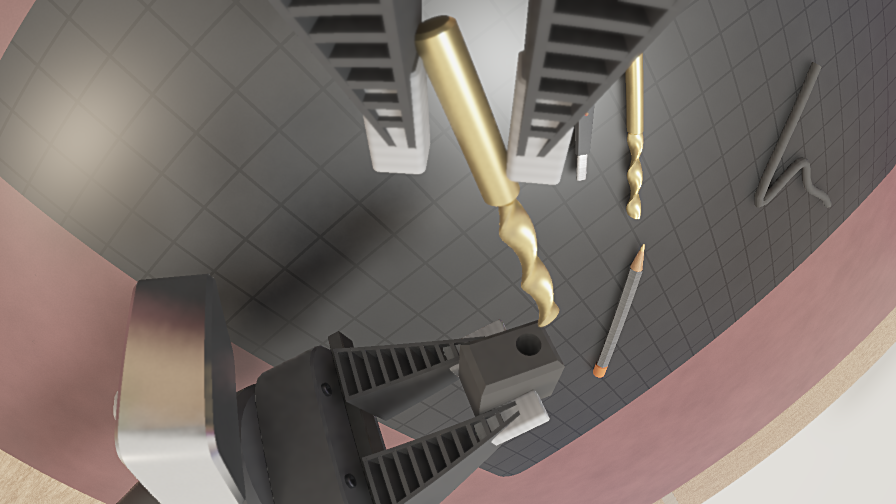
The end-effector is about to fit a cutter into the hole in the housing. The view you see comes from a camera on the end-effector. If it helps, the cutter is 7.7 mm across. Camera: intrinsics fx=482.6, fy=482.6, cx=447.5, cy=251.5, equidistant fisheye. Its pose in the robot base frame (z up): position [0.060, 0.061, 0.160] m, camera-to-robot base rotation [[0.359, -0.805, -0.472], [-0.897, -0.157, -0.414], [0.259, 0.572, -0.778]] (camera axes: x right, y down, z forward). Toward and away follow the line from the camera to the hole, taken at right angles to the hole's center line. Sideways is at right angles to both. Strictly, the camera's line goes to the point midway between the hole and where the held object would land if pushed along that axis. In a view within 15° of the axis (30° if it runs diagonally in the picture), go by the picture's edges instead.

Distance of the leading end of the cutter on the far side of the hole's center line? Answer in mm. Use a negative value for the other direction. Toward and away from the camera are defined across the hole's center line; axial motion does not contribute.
-2

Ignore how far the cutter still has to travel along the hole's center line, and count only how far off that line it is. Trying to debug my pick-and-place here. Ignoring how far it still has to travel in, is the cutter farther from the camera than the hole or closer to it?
Closer

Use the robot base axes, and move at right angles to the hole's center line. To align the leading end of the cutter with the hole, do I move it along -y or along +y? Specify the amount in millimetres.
+y, 2 mm

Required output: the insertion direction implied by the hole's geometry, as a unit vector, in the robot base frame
[-0.88, -0.42, -0.24]

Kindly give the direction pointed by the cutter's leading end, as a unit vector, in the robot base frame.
[-0.70, -0.70, -0.10]

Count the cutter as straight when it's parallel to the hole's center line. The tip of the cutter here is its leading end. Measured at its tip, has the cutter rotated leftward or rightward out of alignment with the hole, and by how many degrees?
Rightward, 20.1°

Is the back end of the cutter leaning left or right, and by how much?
Left, 20.1°

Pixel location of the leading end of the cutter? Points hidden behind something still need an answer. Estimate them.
(548, 316)

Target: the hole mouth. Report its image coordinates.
(528, 344)

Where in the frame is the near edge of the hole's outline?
(525, 355)

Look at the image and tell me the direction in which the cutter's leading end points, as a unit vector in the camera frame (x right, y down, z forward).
[0.35, 0.62, 0.70]

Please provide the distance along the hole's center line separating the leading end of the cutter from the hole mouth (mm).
21 mm

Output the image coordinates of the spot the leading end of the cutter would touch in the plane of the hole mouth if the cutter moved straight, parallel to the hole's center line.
(536, 352)

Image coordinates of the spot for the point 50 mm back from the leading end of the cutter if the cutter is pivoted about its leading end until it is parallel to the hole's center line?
(590, 179)
